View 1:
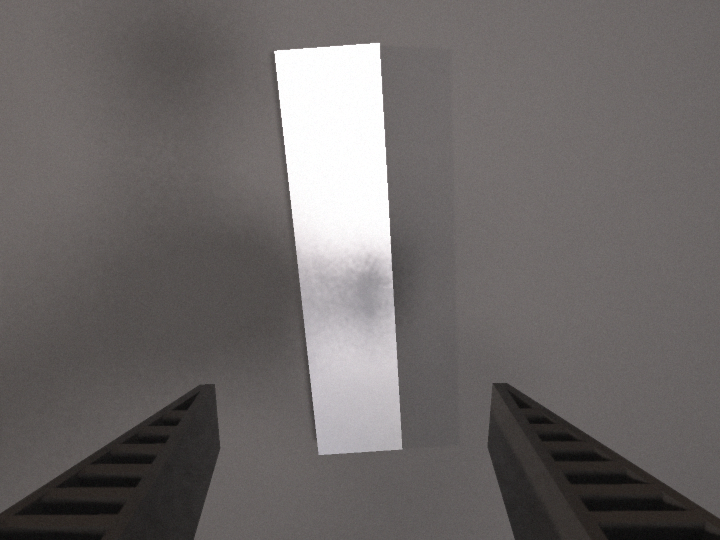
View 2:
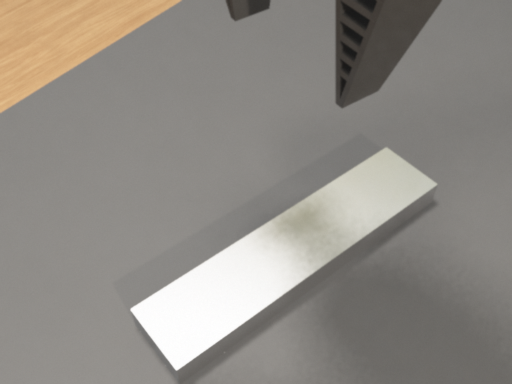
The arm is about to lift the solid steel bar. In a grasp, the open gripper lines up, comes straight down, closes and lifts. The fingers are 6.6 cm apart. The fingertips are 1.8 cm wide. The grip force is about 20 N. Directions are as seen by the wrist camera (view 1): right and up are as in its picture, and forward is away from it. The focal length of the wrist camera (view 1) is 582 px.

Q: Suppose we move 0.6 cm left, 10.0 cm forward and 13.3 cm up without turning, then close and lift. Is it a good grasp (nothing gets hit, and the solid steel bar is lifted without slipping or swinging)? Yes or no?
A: No

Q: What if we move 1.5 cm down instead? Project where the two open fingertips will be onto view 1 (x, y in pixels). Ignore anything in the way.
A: (217, 478) and (489, 476)

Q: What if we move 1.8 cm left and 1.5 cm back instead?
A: (117, 433) and (421, 432)

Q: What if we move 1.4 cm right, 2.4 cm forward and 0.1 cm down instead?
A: (286, 399) and (519, 398)
